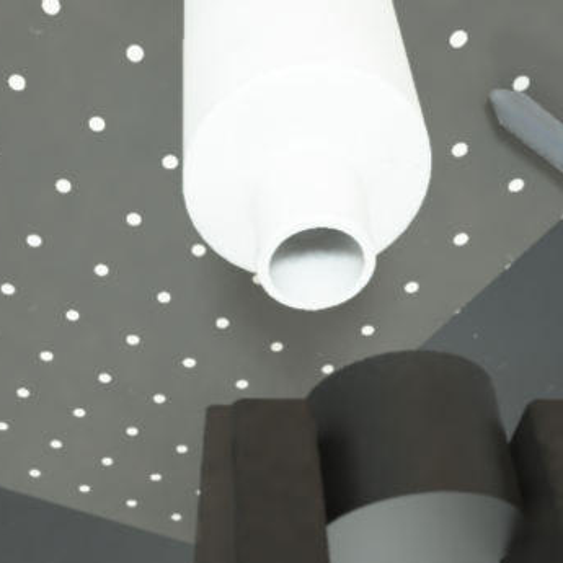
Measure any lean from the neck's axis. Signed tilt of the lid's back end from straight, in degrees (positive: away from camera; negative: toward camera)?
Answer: +6°
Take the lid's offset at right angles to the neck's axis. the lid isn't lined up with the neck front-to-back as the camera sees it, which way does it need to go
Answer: back, away from the camera
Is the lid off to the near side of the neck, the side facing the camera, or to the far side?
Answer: near
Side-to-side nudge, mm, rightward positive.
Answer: -7.3 mm
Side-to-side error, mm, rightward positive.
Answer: 7.3 mm
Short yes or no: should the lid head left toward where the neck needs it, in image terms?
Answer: Yes
